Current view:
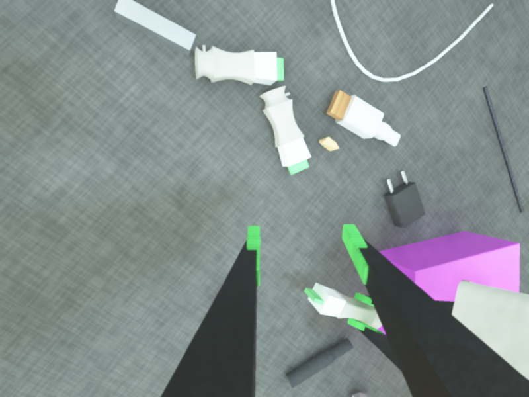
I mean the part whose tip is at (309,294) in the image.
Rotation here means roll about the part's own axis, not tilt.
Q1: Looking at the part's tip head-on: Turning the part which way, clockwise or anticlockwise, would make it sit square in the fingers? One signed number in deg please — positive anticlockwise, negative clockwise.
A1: 15

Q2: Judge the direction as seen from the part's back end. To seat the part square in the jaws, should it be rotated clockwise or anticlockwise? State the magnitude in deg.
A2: clockwise, 15 deg

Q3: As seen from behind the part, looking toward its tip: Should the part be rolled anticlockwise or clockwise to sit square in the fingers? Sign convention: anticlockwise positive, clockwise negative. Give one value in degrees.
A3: -15

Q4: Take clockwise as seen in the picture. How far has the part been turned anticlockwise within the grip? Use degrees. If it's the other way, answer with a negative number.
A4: -15
